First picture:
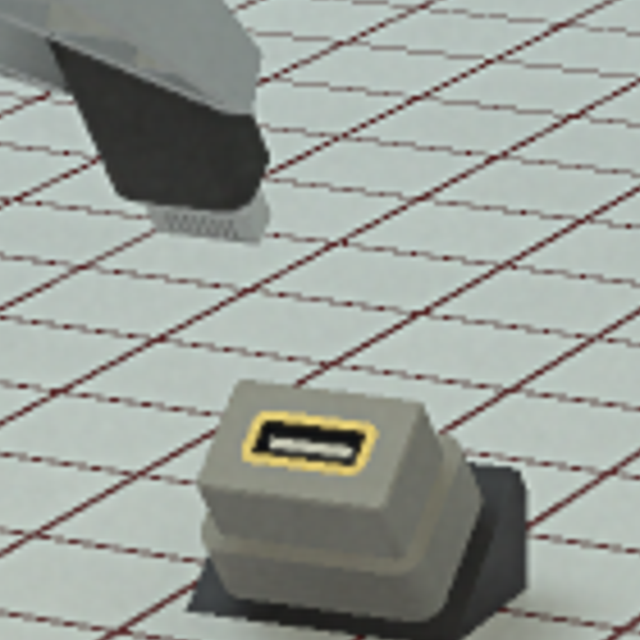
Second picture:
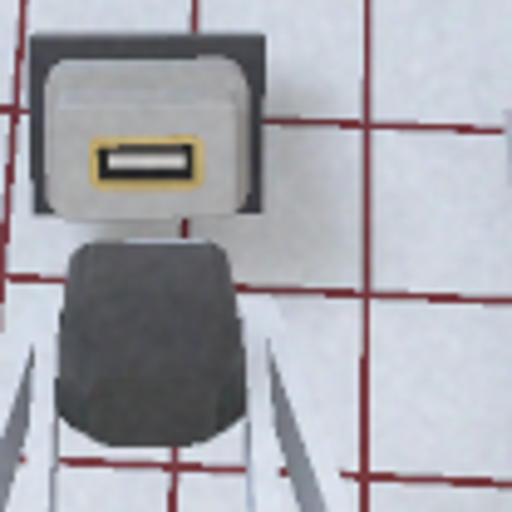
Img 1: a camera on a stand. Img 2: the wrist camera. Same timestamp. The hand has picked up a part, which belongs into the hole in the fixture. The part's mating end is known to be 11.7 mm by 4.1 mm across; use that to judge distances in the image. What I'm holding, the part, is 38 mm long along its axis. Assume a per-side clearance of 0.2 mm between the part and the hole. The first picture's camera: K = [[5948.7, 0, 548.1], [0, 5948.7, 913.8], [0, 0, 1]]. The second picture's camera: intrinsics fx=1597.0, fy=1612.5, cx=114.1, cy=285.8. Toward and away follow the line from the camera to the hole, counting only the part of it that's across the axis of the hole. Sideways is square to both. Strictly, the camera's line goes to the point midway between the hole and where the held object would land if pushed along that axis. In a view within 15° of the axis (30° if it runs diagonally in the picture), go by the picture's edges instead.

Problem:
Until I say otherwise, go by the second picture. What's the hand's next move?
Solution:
It's lined up and straight, so slide it straight in.
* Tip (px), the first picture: [214, 224]
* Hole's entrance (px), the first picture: [309, 442]
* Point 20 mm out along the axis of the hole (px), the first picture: [259, 330]
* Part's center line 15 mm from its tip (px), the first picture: [174, 131]
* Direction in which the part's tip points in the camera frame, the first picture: [0.22, 0.52, 0.82]
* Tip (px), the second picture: [148, 258]
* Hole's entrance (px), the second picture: [146, 163]
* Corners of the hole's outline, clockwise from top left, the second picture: [97, 145], [195, 144], [195, 180], [97, 181]
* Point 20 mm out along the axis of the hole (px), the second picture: [146, 209]
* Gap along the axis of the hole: 37.7 mm
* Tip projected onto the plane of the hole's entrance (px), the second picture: [147, 162]
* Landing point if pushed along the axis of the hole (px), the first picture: [310, 442]
